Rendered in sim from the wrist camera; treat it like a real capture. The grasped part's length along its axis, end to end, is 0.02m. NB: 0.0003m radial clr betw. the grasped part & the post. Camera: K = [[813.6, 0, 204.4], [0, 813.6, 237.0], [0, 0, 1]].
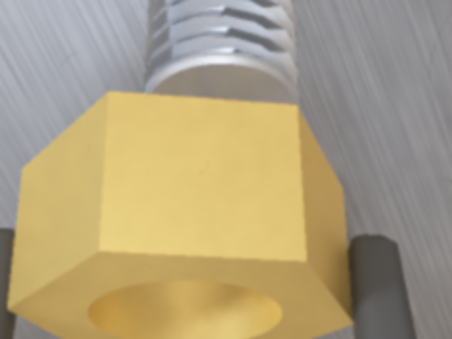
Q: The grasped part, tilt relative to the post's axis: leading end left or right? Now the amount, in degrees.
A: Left, 1.1 deg
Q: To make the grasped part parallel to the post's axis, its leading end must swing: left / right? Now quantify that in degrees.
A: Right, 1.1 deg
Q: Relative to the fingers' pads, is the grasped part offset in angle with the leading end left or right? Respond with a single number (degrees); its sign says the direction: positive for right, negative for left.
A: -1.1
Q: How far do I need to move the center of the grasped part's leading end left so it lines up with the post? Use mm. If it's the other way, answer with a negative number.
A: -4.8
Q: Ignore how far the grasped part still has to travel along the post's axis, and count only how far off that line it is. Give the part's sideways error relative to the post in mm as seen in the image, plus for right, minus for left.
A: -4.8 mm
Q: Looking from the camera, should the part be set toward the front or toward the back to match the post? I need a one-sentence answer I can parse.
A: It should be set toward the back.
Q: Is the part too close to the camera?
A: Yes.
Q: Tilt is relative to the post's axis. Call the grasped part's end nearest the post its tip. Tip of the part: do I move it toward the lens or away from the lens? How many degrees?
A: Away from the lens, 2.2°
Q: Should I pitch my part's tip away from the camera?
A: Yes.
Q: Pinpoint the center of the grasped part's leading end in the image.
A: [186, 176]
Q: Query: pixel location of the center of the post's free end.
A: [221, 110]
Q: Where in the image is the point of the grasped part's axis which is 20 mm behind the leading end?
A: [185, 313]
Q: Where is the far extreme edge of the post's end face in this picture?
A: [219, 150]
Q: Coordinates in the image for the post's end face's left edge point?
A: [148, 108]
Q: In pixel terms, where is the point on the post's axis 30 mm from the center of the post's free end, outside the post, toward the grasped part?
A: [219, 296]
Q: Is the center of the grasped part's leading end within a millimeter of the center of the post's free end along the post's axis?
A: No
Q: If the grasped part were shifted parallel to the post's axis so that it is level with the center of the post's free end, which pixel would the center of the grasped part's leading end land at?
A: [188, 99]
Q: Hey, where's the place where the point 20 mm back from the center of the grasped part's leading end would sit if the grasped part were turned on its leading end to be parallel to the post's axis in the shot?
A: [182, 311]
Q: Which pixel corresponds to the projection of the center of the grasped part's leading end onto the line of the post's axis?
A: [220, 187]
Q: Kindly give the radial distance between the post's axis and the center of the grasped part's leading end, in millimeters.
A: 5.5 mm
